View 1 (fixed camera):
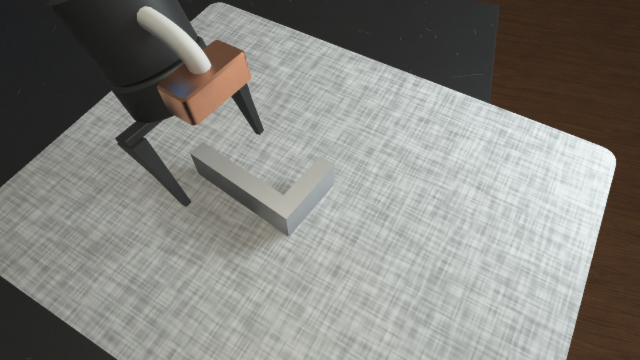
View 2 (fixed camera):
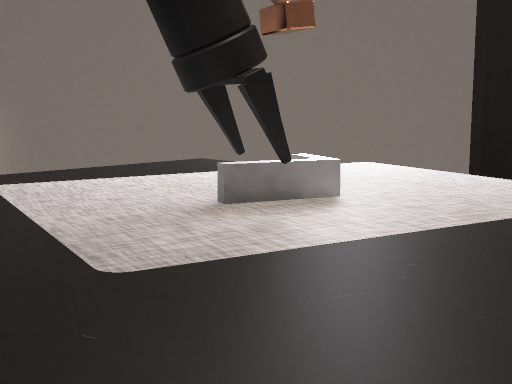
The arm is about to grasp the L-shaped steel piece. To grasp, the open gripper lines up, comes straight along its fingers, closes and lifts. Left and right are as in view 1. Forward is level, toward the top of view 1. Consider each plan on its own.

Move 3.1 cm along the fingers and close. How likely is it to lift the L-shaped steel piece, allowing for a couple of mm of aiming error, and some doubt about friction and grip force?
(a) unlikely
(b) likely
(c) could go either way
b

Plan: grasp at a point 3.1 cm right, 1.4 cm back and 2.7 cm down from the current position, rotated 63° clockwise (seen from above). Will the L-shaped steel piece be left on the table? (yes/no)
yes

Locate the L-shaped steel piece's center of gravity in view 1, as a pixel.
(265, 188)

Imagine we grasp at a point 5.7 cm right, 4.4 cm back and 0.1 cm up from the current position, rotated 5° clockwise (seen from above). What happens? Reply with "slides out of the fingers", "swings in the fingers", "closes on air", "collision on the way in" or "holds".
closes on air

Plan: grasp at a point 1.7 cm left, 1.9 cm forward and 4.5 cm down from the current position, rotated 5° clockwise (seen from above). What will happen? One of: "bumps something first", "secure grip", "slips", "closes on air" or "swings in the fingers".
bumps something first

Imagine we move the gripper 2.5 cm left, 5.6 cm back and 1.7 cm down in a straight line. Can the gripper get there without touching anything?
No

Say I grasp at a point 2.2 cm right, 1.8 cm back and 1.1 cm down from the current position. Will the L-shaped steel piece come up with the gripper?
Yes.

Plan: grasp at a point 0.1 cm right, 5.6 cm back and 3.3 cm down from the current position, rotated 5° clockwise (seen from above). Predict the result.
A finger hits the L-shaped steel piece on the way in.

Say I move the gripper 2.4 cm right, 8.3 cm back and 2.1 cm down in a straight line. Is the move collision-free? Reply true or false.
false
